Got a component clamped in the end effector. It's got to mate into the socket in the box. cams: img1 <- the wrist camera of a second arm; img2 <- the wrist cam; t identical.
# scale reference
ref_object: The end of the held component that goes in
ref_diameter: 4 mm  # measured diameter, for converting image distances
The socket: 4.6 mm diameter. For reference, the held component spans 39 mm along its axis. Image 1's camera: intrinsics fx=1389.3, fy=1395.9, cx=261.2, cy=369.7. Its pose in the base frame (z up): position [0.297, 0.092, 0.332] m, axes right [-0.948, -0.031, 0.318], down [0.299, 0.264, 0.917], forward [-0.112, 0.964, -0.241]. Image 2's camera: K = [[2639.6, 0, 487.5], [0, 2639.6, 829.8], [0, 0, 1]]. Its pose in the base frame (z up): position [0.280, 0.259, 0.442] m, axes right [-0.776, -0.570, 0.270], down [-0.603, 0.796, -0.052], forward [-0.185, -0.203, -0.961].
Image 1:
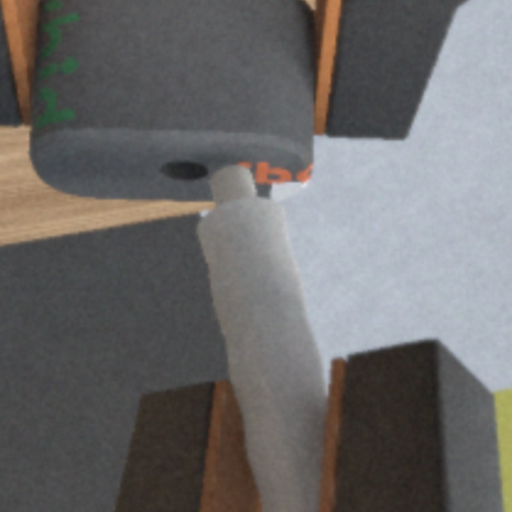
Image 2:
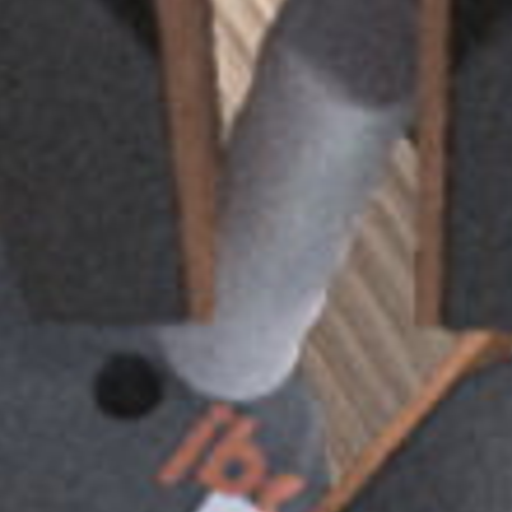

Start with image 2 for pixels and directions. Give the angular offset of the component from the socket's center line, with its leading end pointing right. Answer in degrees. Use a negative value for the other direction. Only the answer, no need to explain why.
-15.2
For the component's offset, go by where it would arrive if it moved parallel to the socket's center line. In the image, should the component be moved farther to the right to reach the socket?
No
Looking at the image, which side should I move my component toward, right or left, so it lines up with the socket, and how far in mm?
Left, 5 mm
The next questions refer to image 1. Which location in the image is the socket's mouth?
(184, 170)
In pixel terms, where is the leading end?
(230, 176)
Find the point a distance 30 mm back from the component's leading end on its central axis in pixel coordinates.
(301, 472)
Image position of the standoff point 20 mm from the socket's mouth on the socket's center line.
(177, 371)
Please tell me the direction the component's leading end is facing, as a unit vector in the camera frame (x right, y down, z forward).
[-0.21, -0.89, 0.40]
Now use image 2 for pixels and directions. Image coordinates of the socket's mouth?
(128, 386)
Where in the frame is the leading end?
(215, 368)
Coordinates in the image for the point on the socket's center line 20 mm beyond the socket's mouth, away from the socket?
(77, 235)
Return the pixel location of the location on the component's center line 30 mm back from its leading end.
(316, 128)
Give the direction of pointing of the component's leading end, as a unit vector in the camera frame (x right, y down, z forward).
[-0.27, 0.24, 0.93]
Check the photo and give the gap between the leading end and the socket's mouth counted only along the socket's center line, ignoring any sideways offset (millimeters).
2 mm
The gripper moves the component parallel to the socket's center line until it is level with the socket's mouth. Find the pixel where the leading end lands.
(218, 382)
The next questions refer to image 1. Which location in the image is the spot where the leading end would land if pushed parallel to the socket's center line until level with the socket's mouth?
(230, 157)
